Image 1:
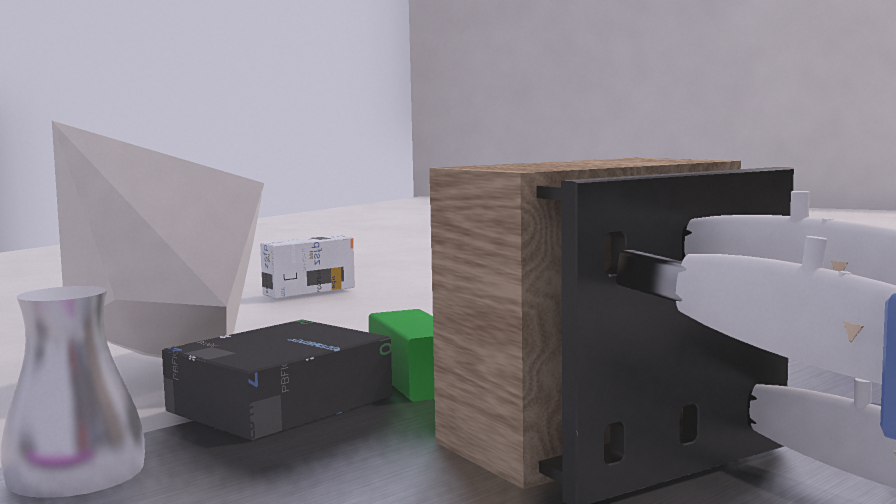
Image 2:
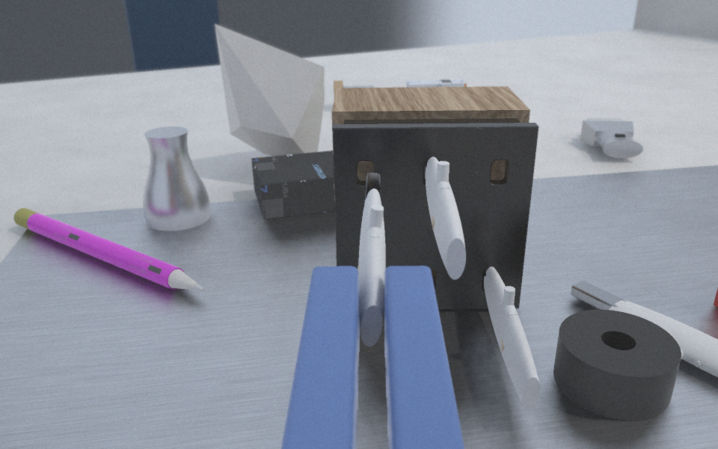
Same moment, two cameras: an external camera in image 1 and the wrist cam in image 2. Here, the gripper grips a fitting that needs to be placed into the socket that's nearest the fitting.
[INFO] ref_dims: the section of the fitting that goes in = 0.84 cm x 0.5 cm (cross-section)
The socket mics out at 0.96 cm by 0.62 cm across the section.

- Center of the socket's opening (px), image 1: (615, 253)
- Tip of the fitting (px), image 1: (625, 267)
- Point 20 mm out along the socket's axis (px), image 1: (679, 263)
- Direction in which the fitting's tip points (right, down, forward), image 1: [-0.52, -0.16, 0.84]
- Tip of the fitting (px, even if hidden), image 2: (372, 182)
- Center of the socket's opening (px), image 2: (365, 173)
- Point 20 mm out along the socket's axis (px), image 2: (365, 193)
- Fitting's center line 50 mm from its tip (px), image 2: (372, 251)
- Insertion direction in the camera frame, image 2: [0.01, -0.41, 0.91]
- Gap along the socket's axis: 0.4 mm
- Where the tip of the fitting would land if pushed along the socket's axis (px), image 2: (372, 182)
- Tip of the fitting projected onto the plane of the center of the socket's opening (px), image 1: (624, 267)

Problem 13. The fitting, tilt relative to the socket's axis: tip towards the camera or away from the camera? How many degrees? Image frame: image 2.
Towards, 3 deg

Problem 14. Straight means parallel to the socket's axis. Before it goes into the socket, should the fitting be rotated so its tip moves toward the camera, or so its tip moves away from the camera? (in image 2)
It should be rotated so its tip moves away from the camera.

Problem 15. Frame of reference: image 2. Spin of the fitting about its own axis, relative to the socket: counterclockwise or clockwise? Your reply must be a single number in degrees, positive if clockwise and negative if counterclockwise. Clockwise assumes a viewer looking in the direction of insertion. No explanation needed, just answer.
6

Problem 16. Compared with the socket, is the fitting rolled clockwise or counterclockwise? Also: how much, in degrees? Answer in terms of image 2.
Clockwise, 6 deg

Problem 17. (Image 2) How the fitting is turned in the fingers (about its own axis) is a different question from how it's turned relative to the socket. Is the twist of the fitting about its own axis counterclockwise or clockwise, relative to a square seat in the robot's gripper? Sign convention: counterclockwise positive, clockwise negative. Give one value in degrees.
-6

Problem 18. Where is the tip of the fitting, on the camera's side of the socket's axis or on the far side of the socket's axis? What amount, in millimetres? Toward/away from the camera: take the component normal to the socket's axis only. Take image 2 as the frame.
Far side, 3.4 mm

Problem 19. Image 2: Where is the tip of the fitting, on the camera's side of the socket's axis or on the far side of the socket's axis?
Far side
